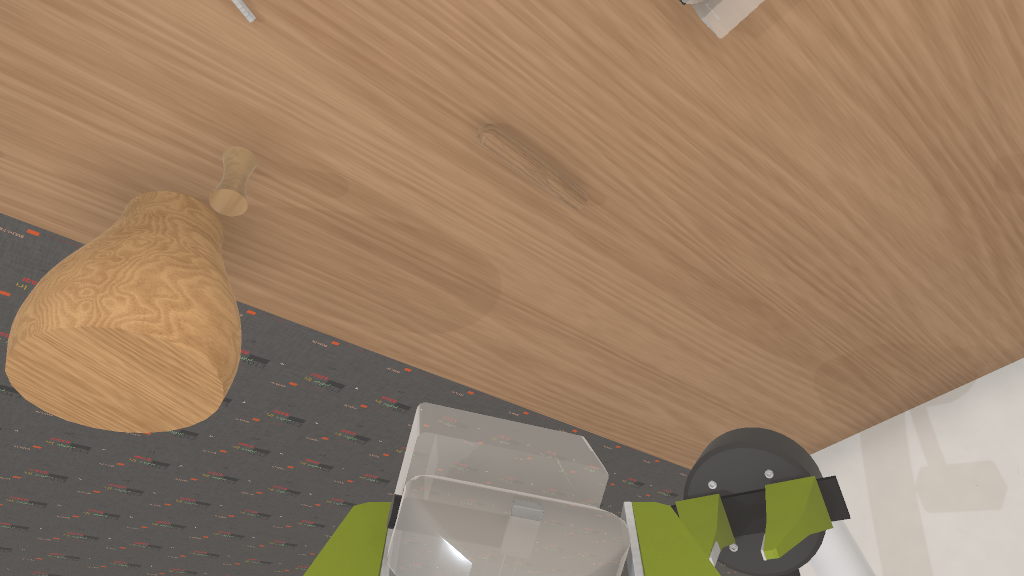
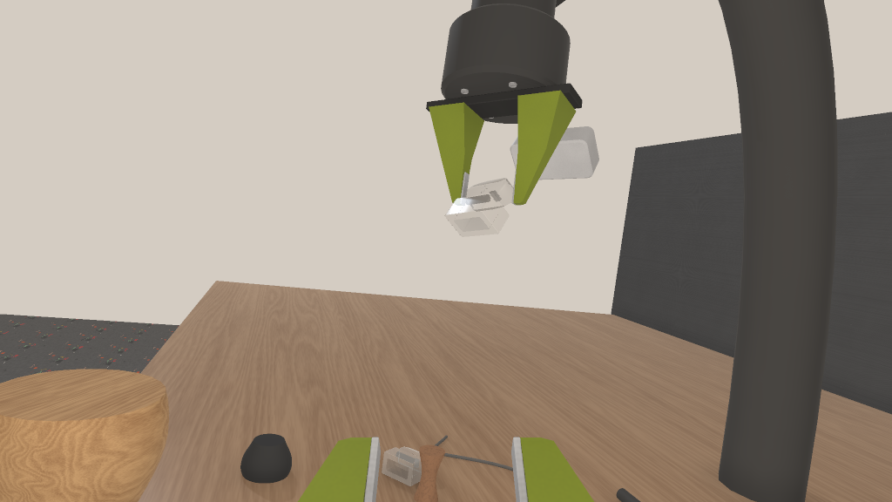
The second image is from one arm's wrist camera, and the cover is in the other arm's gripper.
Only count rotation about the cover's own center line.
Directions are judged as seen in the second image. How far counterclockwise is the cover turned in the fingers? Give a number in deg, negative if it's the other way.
15.4
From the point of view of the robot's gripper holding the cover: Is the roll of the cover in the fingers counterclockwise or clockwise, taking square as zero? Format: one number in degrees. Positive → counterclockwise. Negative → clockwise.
-15.4
